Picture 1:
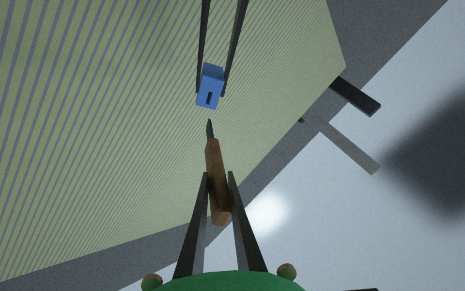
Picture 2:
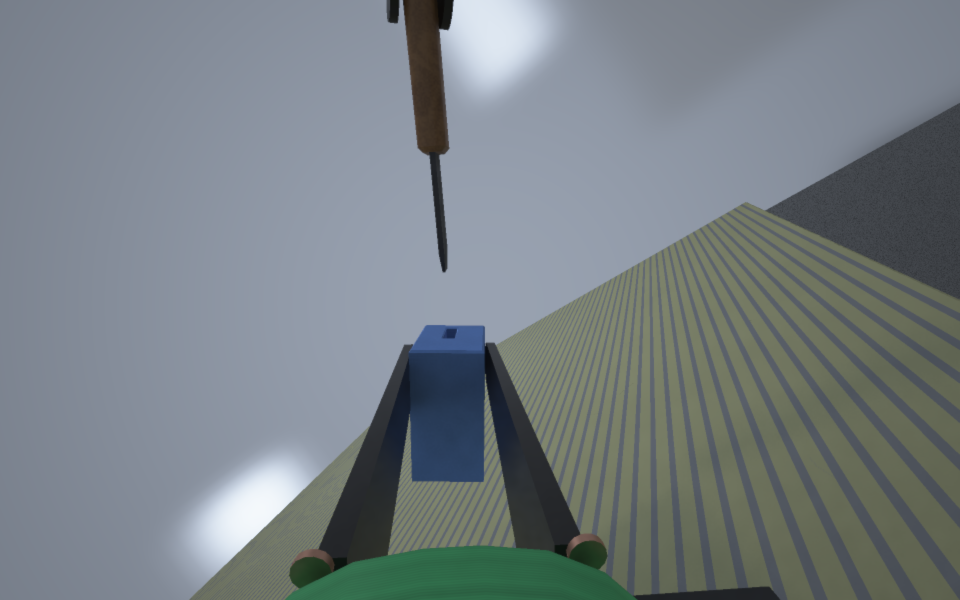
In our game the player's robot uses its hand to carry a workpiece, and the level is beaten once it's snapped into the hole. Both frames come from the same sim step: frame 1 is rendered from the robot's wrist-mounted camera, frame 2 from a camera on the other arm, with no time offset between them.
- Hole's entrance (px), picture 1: [209, 98]
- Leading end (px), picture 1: [207, 121]
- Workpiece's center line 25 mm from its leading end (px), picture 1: [209, 132]
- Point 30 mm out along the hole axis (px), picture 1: [208, 110]
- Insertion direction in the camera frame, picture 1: [-0.08, -0.63, 0.78]
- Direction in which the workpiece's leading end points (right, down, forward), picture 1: [-0.17, -0.58, 0.80]
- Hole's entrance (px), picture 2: [450, 332]
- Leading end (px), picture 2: [445, 270]
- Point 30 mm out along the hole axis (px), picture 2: [449, 258]
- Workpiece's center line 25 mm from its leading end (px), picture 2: [439, 212]
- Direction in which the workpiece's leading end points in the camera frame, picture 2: [0.07, 0.97, 0.25]
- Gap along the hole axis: 23.4 mm
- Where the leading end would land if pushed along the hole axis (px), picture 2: [445, 322]
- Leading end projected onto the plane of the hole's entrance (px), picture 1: [208, 112]

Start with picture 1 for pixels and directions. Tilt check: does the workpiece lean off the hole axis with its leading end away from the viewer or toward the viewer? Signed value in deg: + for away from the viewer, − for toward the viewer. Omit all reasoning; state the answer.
3

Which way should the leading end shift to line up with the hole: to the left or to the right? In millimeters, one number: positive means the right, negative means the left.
0.5

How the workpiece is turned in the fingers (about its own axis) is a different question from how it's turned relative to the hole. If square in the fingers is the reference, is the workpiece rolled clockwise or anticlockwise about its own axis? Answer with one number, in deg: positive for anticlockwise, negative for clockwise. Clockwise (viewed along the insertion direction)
-17

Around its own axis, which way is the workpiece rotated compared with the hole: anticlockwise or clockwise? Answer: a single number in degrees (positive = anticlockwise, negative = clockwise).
-1

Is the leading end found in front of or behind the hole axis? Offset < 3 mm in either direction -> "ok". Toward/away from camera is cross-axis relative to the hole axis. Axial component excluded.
Behind

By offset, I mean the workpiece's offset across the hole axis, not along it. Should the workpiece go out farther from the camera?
No

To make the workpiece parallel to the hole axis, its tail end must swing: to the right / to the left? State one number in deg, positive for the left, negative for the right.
5

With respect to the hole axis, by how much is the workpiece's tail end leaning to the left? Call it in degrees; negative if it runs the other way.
-5

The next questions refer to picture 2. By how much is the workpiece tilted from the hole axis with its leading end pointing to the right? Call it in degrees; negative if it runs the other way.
5

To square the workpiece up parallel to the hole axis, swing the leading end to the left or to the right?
Left
